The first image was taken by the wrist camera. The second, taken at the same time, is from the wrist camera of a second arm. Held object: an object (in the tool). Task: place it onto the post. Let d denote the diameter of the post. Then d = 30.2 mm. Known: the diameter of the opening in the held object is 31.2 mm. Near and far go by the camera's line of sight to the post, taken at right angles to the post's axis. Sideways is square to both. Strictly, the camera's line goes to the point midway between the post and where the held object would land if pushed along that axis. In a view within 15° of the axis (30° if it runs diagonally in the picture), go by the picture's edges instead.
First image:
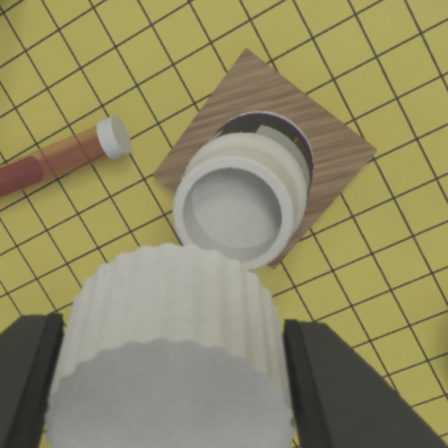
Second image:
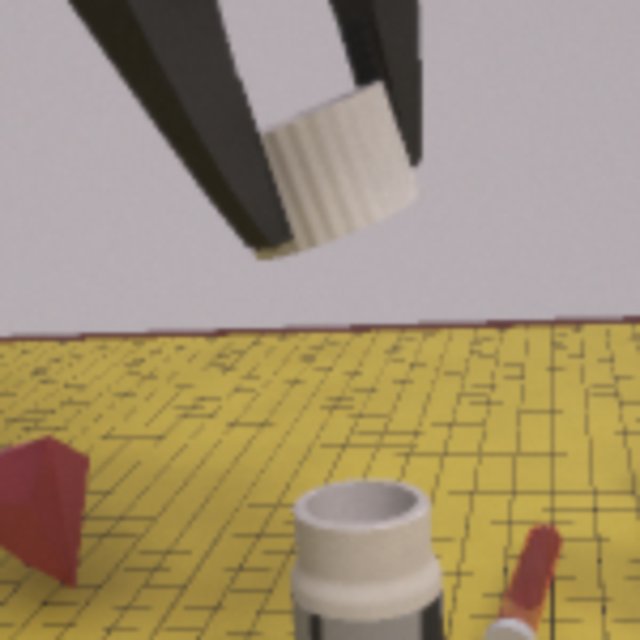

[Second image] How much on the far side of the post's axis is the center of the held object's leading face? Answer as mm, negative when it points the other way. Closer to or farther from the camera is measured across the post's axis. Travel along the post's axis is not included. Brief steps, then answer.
The second image: leading end at (336, 226), post at (361, 502)
The first image: leading end at (174, 331), post at (231, 216)
Let g be the gap along the axis, d the offset away from the second image's camera, and s the offset to the right in the second image
s ≈ -1.6 mm
In the second image it looks 56.8 mm out along the axis: 0.93 g + 0.36 d = 56.8
In the first image it looks 21.9 mm out along the axis: 0.33 g + 0.86 d - 0.39 s = 21.9
Solving: g = 60.5 mm, d = 1.5 mm
So: +1.5
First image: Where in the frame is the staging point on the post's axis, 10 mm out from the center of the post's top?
(224, 228)
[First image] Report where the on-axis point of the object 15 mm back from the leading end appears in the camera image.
(171, 394)
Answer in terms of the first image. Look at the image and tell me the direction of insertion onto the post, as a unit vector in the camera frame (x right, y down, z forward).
[0.22, -0.30, 0.93]
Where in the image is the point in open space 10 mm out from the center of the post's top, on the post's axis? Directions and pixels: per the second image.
(358, 459)
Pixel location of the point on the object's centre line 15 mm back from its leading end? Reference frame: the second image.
(310, 155)
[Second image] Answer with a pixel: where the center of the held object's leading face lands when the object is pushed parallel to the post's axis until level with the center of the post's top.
(353, 500)
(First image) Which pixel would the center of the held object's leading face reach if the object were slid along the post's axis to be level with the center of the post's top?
(231, 224)
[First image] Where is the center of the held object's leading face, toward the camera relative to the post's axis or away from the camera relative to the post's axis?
Away
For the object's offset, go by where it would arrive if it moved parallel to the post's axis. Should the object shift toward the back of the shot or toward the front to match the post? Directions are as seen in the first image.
Toward the front
